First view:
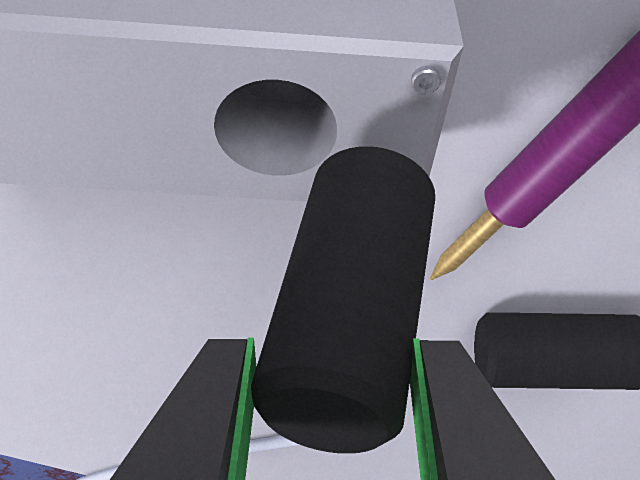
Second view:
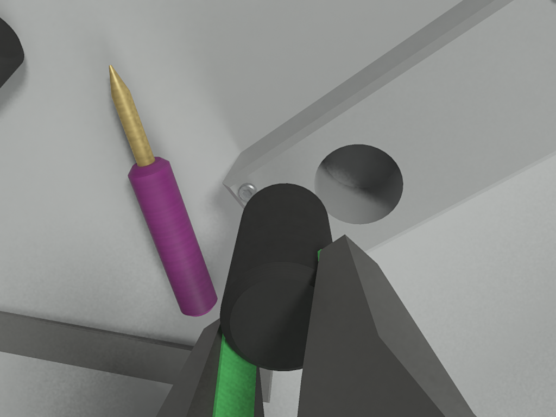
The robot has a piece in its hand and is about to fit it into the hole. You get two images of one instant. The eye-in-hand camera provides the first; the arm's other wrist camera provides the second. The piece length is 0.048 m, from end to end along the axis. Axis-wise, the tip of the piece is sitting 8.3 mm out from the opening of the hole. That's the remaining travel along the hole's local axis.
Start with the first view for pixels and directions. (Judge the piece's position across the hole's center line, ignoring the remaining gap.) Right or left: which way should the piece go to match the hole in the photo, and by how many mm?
Left, 18.2 mm

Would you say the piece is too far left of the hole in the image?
No

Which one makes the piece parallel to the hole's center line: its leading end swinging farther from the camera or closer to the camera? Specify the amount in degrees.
0 deg

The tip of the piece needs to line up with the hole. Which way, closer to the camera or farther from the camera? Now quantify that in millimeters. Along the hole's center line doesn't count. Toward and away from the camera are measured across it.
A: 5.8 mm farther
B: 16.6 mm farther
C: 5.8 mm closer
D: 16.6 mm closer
C

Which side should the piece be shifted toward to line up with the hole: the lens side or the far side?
the lens side

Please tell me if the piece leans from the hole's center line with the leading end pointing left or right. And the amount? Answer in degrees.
Right, 11 deg

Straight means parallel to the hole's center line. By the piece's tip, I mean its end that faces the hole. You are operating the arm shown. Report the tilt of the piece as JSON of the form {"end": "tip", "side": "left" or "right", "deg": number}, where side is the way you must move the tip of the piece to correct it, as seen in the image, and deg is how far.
{"end": "tip", "side": "left", "deg": 11}
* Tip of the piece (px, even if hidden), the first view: (375, 186)
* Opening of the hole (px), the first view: (275, 130)
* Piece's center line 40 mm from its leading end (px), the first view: (333, 375)
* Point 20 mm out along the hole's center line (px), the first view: (269, 209)
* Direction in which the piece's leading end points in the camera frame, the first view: [0.20, -0.74, 0.64]
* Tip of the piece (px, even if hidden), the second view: (284, 222)
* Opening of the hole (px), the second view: (358, 185)
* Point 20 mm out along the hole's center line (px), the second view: (354, 223)
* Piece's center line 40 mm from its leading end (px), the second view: (282, 302)
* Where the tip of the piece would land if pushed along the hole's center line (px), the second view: (289, 207)
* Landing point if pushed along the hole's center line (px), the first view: (373, 155)

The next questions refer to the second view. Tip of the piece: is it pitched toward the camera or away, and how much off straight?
Away, 8°

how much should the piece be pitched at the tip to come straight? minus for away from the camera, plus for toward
+8°
